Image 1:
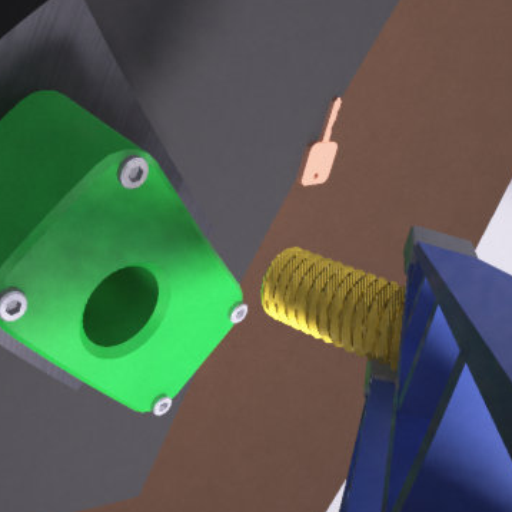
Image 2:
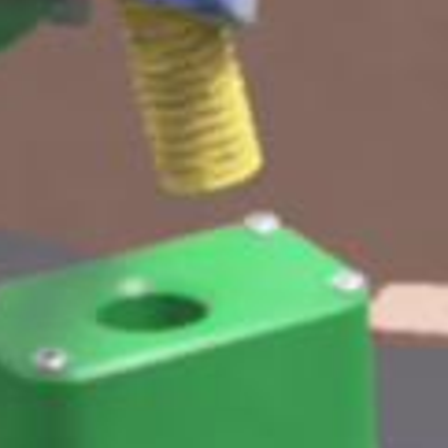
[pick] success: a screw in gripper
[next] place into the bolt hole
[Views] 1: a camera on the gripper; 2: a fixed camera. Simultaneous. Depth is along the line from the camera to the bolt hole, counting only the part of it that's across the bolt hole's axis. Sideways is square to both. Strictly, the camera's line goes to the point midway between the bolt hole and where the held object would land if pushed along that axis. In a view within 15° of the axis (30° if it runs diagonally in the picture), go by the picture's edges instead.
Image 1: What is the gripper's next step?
Tilt the screw's rear end 8° toward the bottom of the picture and 6° to the far side, pivoting on its tip. Move the screw 28.9 mm toward the bottom of the picture and 33.8 mm to the near side. Then push it straight in.
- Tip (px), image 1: [283, 281]
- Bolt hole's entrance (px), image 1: [127, 312]
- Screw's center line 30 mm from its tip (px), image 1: [382, 321]
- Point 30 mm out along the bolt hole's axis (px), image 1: [221, 398]
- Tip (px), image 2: [210, 173]
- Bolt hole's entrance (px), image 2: [151, 305]
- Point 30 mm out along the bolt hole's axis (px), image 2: [141, 150]
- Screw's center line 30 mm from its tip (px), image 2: [173, 25]
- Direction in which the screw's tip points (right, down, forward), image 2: [0.17, 0.90, 0.41]
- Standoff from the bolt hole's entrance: 7.5 mm
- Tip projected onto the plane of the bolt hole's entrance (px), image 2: [212, 210]
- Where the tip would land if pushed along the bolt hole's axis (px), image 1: [263, 268]
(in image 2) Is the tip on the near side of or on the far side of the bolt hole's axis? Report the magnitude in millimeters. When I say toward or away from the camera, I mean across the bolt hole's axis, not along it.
Far side, 42.8 mm
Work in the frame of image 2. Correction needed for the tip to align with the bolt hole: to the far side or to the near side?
Near side
